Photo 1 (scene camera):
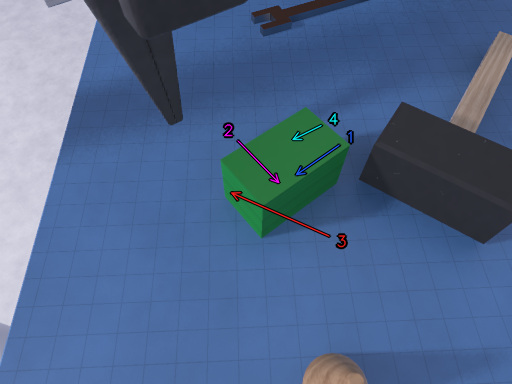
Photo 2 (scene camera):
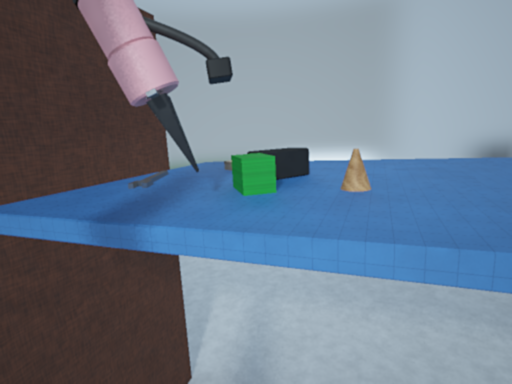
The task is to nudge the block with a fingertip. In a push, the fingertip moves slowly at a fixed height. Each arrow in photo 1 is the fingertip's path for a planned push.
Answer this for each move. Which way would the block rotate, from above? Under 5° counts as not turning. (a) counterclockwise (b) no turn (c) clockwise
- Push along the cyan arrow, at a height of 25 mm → a
